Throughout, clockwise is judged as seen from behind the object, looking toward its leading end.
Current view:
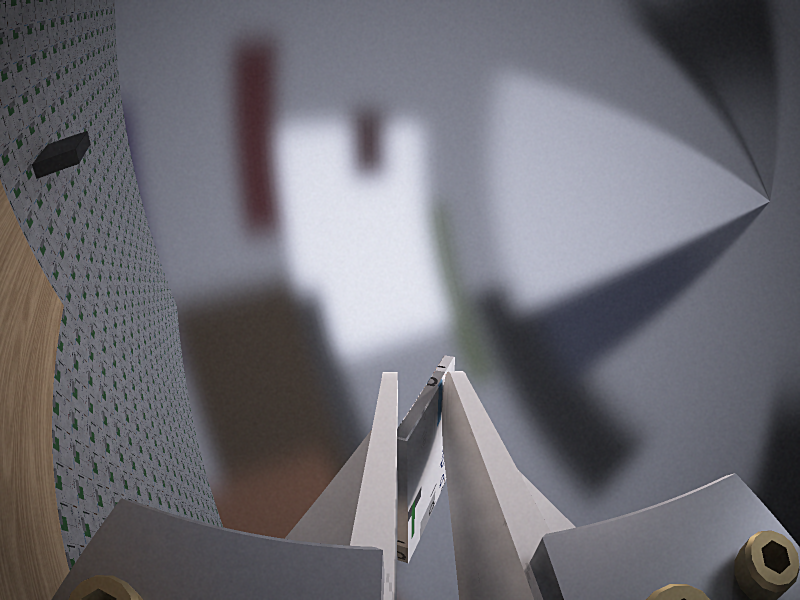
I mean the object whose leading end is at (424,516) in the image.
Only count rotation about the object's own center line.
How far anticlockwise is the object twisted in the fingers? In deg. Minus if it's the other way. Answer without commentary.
-22
